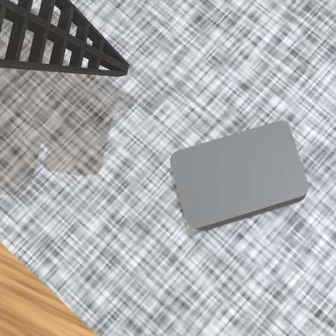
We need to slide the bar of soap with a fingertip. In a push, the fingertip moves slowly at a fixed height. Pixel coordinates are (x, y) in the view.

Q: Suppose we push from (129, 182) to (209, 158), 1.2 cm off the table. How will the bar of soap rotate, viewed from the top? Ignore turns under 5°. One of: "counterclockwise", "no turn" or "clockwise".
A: clockwise
